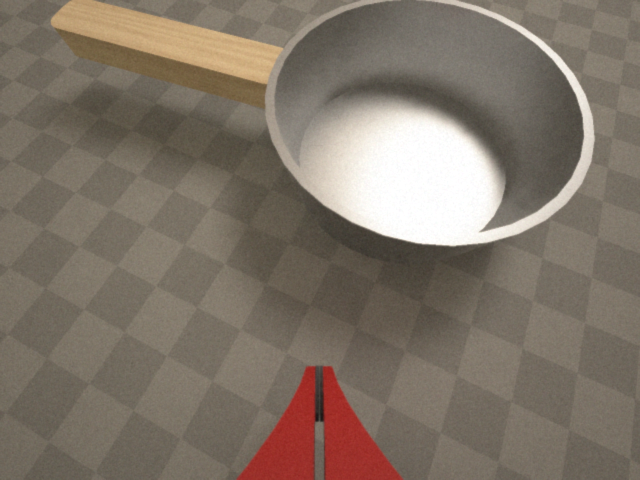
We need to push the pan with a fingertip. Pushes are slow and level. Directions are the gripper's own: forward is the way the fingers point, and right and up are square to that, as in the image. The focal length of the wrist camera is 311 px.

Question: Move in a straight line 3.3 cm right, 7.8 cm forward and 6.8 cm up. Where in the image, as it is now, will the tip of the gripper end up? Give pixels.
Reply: (393, 113)

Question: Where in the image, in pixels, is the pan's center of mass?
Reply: (387, 136)

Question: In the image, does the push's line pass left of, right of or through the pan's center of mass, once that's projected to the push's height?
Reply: Through it

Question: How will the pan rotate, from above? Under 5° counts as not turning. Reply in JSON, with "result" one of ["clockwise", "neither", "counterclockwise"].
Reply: {"result": "neither"}

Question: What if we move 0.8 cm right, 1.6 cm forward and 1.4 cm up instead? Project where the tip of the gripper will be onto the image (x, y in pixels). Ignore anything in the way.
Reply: (342, 303)

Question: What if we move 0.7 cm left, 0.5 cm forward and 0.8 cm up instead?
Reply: (296, 339)

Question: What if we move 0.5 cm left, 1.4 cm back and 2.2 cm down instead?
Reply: (302, 457)
